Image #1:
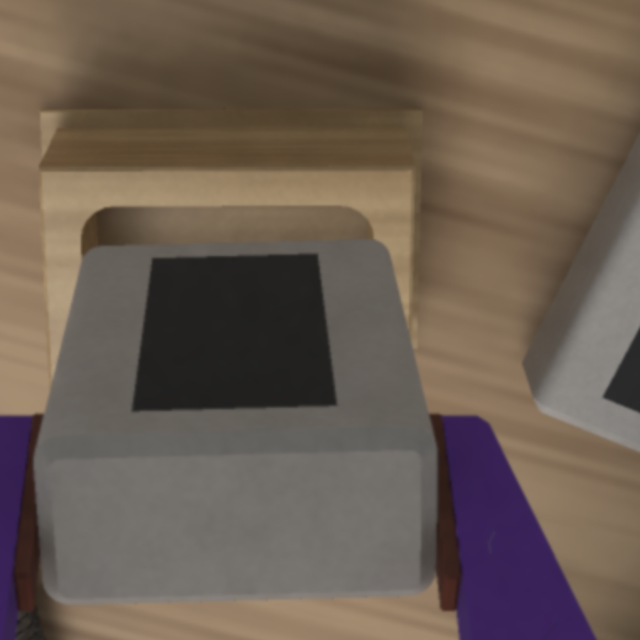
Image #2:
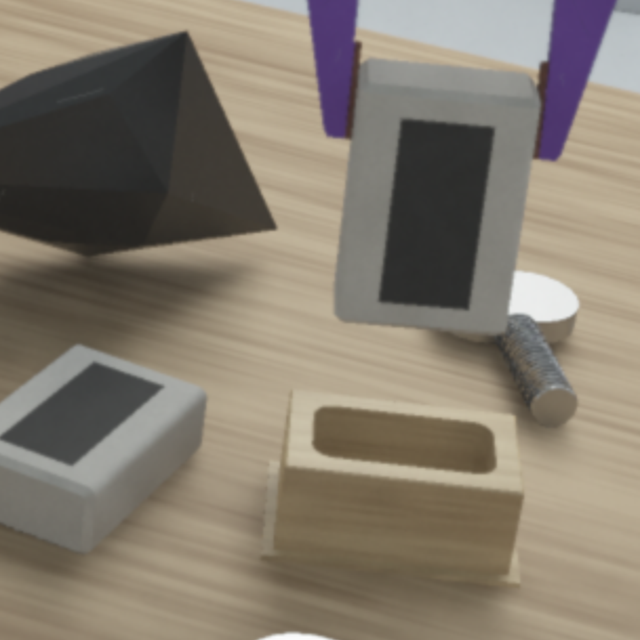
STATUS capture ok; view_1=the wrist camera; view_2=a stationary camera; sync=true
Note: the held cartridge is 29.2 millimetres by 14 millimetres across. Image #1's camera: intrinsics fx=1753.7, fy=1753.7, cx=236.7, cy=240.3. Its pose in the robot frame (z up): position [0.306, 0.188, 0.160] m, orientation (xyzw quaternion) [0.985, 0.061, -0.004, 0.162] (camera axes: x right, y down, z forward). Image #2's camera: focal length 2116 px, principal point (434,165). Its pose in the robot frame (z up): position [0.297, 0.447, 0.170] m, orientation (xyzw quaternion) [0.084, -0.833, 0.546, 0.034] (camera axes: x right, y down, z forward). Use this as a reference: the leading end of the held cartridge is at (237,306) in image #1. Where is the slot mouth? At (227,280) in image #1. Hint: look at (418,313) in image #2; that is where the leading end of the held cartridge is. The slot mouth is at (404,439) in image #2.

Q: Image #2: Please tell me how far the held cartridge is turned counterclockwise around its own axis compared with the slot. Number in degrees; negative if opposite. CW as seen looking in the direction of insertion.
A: 1
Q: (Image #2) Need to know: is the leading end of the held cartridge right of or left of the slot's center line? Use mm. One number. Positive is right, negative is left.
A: -1.2
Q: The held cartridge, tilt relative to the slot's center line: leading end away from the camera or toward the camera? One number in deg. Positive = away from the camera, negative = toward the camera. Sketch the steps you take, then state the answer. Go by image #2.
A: If it were straight, the held cartridge would be seen about 62° from end-on
It's seen about 63° from end-on
Its rear end leans 63 - 62 = 1° away from the camera, so its leading end points toward the camera
Answer: -1
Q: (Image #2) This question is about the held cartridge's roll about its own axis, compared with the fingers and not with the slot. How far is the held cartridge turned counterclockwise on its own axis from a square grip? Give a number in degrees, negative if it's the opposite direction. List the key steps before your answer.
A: Across its leading end, its midline runs from (340,306) to (496,320)
Square in the fingers, that would run from (340,305) to (496,321)
So it's rolled about 2° counterclockwise
Answer: 2
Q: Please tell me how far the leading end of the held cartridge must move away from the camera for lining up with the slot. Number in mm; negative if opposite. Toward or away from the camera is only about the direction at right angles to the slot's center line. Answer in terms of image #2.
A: 8.4
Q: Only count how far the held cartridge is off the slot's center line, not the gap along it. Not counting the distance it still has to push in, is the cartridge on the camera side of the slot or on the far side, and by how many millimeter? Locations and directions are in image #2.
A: On the camera side, 8.4 mm.
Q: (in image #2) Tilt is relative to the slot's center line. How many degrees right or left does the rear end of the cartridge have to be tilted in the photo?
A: 2° right.
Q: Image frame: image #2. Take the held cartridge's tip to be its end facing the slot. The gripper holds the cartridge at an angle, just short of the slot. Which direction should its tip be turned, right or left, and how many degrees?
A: Left, 2 degrees
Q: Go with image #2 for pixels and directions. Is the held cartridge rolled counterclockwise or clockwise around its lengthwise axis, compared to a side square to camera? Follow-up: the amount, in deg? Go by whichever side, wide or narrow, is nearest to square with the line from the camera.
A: 6° counterclockwise
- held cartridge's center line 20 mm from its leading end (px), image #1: (237,393)
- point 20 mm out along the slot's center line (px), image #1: (221,347)
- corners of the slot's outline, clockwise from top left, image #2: (314,403), (493,424), (498,476), (311,455)
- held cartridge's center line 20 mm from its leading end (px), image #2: (432,207)
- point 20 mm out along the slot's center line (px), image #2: (420,342)
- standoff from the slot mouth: 30.0 mm
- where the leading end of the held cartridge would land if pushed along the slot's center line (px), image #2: (393,462)
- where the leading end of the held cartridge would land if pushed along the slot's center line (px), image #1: (244,211)
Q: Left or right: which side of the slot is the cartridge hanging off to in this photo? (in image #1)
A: right
